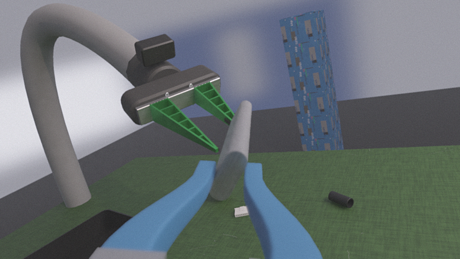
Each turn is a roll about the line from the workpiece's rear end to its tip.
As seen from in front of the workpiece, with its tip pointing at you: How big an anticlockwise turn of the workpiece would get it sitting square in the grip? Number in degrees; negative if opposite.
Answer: -25

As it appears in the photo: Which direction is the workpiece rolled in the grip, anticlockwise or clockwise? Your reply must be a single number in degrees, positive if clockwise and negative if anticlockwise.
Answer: 25
